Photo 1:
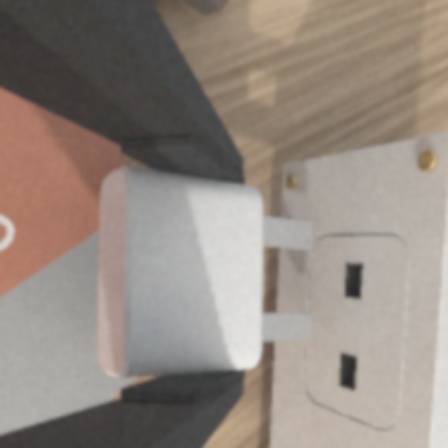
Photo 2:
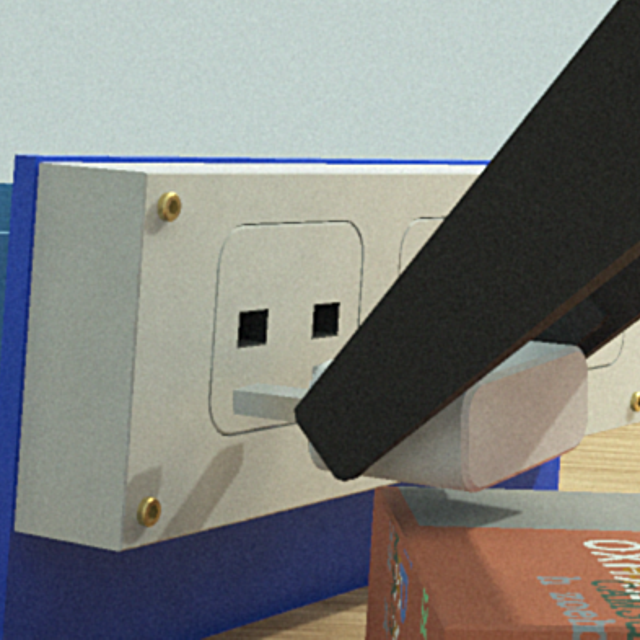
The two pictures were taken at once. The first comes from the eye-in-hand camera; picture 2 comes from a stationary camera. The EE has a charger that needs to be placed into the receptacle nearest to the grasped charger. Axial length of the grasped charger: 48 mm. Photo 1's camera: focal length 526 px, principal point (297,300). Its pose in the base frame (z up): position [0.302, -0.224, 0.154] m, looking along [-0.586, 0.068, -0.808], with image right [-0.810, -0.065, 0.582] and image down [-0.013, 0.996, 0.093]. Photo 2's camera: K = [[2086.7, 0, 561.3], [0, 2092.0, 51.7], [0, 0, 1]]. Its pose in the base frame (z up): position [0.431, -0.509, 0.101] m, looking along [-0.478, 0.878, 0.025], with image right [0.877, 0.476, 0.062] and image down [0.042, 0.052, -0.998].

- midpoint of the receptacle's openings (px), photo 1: (350,326)
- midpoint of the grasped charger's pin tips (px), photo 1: (309,281)
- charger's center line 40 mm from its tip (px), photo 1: (151,274)
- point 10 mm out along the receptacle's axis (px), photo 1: (317,327)
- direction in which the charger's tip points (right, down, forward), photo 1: [0.80, 0.01, 0.60]
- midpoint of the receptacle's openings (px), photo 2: (290,324)
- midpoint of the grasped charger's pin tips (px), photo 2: (283,385)
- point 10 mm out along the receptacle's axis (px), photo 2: (338,330)
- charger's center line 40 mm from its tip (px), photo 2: (487,411)
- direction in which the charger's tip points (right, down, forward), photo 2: [-0.88, -0.02, 0.48]
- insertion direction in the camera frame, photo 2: [-0.88, -0.04, 0.46]
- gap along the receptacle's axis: 6.4 mm
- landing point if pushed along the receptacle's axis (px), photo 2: (252,381)
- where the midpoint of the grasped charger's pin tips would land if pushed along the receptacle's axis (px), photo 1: (329,281)
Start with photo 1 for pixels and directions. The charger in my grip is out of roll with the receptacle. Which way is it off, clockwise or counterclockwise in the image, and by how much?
Counterclockwise, by 5°.
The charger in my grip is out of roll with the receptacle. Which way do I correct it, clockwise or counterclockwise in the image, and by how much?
Clockwise, by 5°.
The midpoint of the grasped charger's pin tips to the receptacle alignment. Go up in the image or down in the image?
down
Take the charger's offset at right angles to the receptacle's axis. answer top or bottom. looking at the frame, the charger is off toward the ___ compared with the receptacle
top
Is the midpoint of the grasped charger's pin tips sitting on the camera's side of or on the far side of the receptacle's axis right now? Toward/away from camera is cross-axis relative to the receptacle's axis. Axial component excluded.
far side
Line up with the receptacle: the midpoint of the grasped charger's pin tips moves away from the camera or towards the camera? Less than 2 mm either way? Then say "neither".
towards
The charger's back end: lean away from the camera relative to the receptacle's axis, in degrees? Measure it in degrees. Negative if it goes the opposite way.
-1
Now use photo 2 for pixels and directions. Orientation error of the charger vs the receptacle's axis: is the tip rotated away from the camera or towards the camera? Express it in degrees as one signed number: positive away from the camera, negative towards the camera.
1
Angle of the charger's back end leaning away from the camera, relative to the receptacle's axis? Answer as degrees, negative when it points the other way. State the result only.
-1
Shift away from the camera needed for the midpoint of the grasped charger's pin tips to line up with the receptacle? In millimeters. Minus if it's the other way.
8.7
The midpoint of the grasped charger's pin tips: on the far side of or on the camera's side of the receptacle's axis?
camera's side
